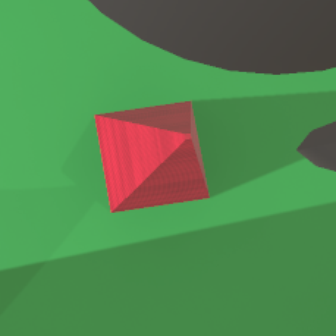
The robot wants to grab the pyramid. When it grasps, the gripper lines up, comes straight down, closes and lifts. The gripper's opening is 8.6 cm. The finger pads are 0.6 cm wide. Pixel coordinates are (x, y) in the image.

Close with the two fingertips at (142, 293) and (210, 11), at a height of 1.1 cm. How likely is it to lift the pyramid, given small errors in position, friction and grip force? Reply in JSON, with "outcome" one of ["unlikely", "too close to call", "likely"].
{"outcome": "too close to call"}
